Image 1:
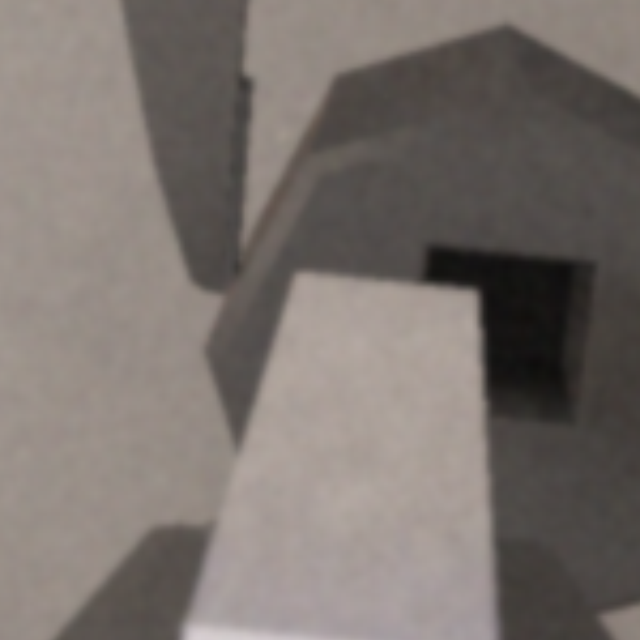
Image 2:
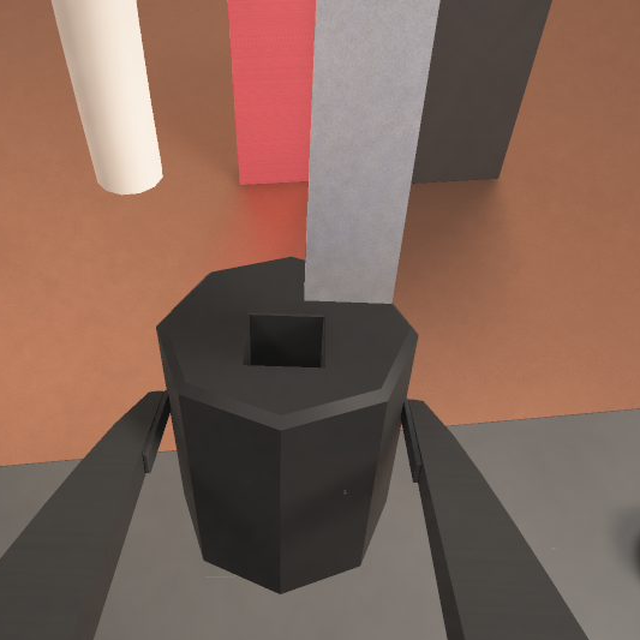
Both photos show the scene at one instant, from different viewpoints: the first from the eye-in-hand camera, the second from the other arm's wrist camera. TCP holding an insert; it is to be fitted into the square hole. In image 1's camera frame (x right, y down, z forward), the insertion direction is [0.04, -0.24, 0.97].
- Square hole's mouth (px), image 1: (503, 337)
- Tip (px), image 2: (346, 276)
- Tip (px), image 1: (377, 368)
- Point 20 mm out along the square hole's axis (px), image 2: (285, 271)

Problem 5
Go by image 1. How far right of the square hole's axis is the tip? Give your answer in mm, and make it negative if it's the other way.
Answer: -13.8

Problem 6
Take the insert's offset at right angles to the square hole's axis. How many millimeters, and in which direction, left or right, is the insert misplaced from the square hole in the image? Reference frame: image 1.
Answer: 13.8 mm, left
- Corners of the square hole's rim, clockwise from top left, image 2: (249, 313), (323, 315), (323, 366), (242, 364)
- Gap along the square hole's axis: 18.8 mm
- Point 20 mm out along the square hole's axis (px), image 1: (509, 384)
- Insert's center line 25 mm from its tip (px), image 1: (369, 436)
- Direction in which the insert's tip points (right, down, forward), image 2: [-0.02, 0.75, 0.66]
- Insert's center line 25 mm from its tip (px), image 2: (356, 173)

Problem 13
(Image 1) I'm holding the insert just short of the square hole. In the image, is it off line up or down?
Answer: up
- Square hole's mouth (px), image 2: (284, 338)

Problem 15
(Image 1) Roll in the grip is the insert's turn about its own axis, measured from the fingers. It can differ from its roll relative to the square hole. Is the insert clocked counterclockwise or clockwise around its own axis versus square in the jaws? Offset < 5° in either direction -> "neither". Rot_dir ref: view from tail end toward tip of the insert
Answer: neither
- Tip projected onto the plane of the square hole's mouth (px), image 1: (381, 326)

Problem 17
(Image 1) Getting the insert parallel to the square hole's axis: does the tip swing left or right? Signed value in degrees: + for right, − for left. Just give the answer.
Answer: 0

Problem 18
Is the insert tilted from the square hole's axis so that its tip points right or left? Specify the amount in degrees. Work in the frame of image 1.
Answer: 0°
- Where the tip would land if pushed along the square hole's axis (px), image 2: (341, 340)
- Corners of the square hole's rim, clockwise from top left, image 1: (428, 246), (598, 264), (576, 427), (409, 409)
